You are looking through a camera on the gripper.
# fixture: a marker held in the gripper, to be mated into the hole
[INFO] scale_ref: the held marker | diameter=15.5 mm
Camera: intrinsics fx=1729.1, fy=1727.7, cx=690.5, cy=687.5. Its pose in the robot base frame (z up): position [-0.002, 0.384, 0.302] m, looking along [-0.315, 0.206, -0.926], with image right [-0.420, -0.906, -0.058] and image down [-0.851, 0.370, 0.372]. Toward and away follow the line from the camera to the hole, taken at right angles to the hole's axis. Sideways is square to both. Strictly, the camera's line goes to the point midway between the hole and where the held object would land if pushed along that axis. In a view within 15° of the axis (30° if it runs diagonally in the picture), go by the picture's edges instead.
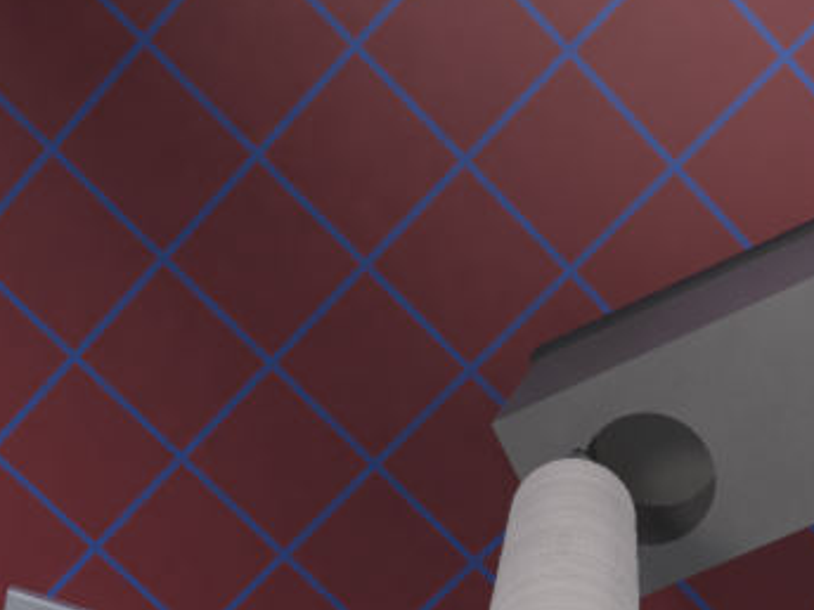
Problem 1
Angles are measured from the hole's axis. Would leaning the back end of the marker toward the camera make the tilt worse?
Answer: Yes
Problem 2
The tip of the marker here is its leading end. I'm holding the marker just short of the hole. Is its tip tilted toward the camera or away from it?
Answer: Away from the camera.
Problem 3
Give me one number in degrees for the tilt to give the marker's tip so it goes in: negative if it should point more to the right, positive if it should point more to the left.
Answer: -5°
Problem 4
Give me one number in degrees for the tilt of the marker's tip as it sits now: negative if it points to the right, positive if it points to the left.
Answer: +5°
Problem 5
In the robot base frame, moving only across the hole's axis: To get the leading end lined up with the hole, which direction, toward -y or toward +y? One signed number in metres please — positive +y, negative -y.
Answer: -0.006
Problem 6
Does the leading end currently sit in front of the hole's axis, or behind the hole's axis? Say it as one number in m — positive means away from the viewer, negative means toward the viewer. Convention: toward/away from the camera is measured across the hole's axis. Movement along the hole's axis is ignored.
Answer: -0.002
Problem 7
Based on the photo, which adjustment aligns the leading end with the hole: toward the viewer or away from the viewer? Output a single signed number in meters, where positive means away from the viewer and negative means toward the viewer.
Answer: 0.002
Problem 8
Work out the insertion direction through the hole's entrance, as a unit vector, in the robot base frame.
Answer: [0.00, 0.00, -1.00]
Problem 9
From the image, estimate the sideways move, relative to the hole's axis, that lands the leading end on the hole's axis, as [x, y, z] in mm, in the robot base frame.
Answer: [-8.8, -6.2, 0.0]
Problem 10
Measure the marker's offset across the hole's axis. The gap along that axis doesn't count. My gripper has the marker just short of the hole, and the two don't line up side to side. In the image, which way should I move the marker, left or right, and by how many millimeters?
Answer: Right, 11 mm
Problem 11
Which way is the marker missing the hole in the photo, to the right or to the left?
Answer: It's missing it to the left.
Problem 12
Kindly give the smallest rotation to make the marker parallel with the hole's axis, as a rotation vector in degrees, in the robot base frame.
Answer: [-5, 2, 0]
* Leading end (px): (578, 453)
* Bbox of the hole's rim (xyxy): [579, 412, 715, 545]
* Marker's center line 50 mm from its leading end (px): (569, 557)
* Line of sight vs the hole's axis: 16°
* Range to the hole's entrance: 25.5 cm
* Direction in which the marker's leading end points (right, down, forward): [-0.04, -0.37, 0.93]
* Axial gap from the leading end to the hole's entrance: 0.006 m
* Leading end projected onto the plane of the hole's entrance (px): (583, 443)
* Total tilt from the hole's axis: 6°
